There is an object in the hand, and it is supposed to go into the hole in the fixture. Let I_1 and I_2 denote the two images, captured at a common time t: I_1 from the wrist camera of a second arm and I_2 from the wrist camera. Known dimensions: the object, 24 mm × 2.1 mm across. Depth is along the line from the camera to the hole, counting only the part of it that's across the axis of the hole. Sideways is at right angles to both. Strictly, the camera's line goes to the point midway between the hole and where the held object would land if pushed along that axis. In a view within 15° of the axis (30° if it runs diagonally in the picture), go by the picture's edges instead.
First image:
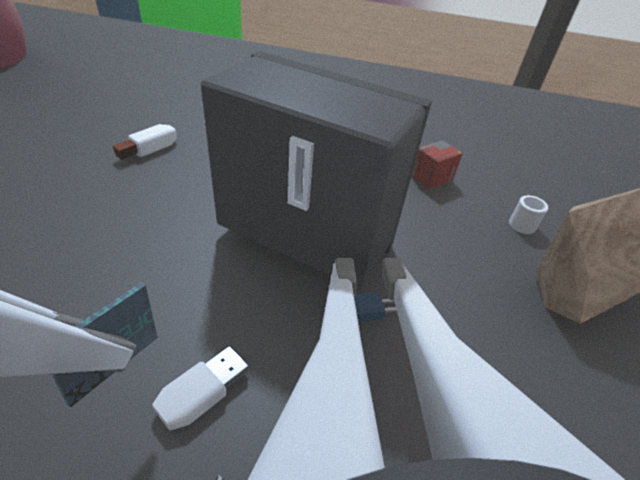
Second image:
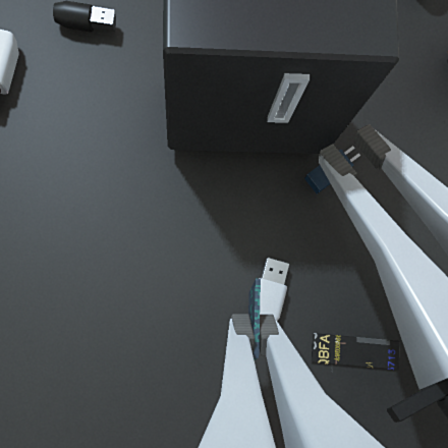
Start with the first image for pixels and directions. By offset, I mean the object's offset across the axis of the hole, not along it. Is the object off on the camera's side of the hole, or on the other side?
the other side
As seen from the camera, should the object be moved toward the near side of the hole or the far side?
near
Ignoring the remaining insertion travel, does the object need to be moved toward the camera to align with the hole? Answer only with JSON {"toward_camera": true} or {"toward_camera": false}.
{"toward_camera": true}
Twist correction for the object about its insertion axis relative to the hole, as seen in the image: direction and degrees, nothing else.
clockwise 4°
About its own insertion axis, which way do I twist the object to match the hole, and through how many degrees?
Clockwise, through 4 degrees.
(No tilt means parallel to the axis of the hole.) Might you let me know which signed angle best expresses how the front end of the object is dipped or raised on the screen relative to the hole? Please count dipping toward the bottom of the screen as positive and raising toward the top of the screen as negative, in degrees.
+6°
